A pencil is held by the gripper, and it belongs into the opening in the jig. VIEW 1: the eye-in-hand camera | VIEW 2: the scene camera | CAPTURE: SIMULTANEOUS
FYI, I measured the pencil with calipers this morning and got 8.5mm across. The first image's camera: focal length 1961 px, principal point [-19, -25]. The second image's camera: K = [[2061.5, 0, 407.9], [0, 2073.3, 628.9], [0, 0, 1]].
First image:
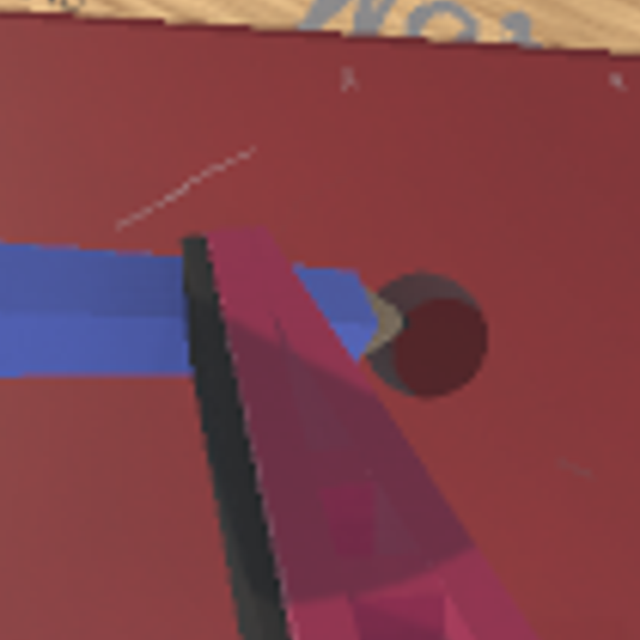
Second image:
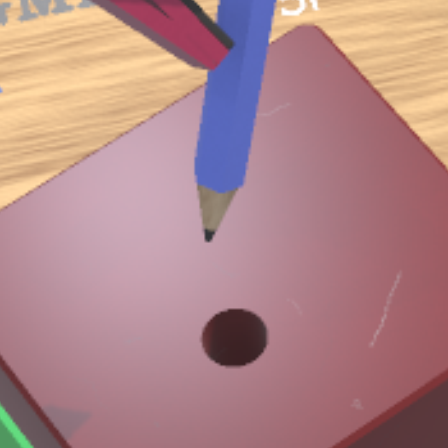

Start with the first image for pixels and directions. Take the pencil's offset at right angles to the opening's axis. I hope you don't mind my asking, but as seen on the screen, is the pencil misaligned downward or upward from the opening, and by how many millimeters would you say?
Downward, 0.8 mm
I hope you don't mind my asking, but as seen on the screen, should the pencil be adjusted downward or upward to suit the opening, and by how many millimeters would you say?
Upward, 0.8 mm
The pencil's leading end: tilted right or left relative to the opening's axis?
Right
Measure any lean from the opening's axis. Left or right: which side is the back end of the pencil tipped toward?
Left
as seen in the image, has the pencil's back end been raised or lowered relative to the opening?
it's been lowered.
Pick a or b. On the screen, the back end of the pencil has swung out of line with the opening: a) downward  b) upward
a
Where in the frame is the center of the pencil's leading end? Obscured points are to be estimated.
[405, 322]
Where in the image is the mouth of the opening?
[424, 334]
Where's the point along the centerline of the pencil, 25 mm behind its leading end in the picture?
[247, 316]
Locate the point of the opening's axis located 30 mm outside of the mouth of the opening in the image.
[394, 311]
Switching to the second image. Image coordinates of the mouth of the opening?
[234, 337]
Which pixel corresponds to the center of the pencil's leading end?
[208, 240]
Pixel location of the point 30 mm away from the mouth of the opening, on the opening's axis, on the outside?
[215, 241]
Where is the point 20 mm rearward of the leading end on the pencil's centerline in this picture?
[224, 141]
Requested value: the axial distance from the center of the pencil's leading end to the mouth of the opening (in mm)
30.0
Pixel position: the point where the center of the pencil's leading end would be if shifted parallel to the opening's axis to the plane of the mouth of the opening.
[228, 337]
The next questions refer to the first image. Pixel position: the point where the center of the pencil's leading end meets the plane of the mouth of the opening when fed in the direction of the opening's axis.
[433, 343]
